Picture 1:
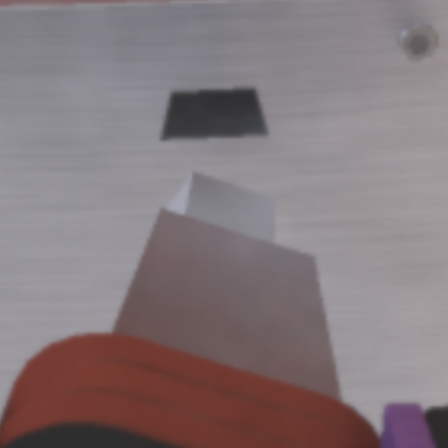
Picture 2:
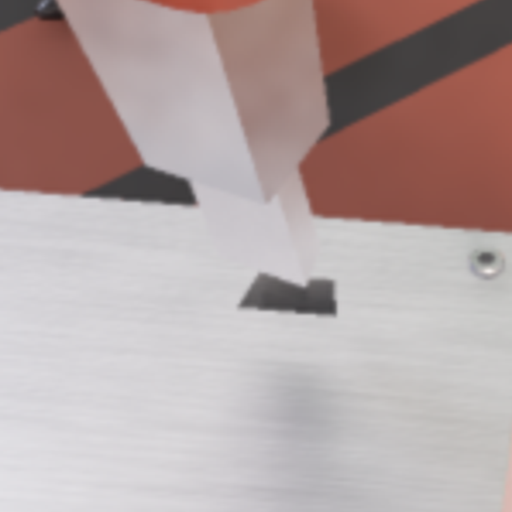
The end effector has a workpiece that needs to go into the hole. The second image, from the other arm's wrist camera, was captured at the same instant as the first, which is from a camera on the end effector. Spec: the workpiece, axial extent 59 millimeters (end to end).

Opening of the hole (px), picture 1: (214, 114)
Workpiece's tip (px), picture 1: (226, 205)
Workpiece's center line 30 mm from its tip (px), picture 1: (204, 368)
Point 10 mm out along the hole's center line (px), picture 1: (217, 147)
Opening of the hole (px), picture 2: (291, 294)
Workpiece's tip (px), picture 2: (275, 255)
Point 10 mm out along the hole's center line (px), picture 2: (281, 233)
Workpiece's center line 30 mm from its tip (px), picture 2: (203, 39)
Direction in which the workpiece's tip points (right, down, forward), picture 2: [0.07, 0.61, 0.79]
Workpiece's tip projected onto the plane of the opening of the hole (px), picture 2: (287, 330)
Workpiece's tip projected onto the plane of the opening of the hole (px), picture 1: (221, 160)
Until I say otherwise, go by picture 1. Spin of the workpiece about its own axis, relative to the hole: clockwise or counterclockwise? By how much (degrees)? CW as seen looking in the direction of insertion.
Clockwise, 21 degrees
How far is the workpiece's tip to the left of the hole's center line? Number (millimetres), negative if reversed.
-0.3
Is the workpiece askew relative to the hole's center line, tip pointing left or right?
Right
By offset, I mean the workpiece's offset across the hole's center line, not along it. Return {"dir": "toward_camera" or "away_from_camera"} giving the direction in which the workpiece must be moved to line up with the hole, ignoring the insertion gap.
{"dir": "toward_camera"}
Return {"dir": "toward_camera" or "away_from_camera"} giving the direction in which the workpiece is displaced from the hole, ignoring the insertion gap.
{"dir": "away_from_camera"}
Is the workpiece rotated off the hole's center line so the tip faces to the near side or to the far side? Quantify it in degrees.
Near side, 2 degrees
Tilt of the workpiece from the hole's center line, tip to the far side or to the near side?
Near side
